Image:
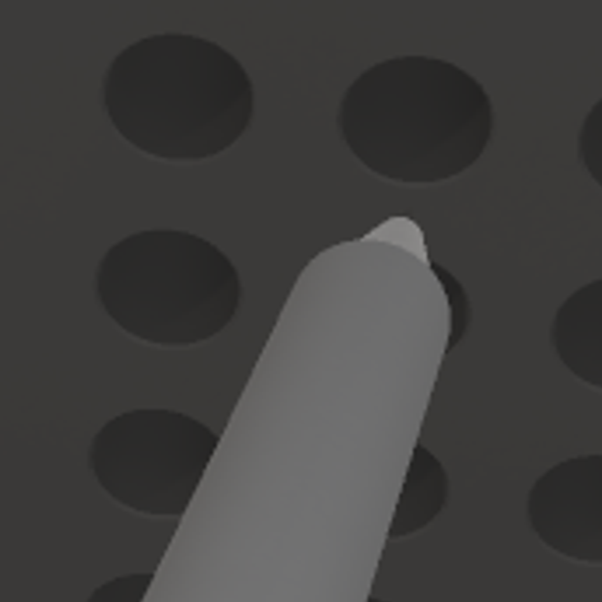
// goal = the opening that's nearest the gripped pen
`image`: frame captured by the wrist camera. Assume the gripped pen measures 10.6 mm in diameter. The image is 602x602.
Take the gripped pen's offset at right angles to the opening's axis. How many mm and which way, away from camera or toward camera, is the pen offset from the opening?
0.7 mm away from the camera.
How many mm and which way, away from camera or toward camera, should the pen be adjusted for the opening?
0.7 mm toward the camera.
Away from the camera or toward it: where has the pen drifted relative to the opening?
Away from it
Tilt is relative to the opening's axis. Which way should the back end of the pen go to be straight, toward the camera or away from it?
Away from the camera, by 16°.
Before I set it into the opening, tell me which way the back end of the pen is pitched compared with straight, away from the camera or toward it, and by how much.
Toward the camera by 16°
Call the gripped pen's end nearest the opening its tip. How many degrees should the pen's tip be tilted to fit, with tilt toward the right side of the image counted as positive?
-6°
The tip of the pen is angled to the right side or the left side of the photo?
It is angled to the right side.
